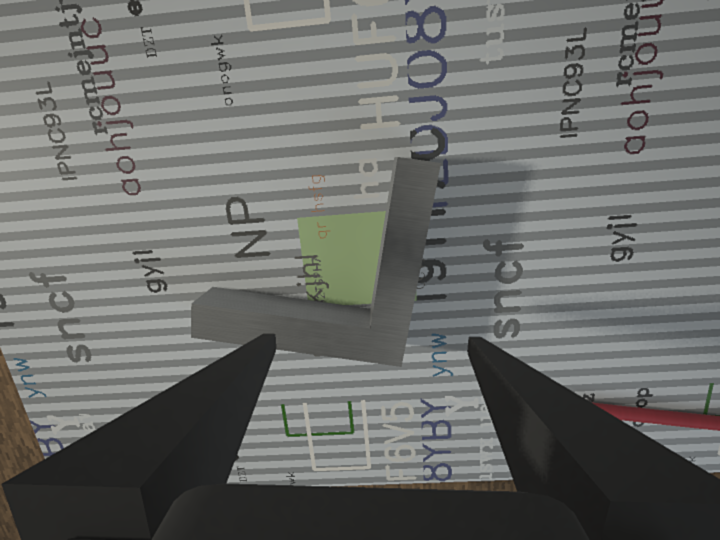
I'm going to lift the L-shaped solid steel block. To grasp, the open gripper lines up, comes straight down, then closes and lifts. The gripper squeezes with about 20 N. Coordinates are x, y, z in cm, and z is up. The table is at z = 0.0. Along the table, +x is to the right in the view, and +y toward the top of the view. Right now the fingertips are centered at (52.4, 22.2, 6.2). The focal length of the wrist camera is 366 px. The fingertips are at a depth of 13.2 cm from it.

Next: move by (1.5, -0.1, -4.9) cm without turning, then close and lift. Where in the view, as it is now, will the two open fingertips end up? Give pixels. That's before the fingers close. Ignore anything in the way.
(330, 296) and (472, 298)

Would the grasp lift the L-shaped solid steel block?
Yes
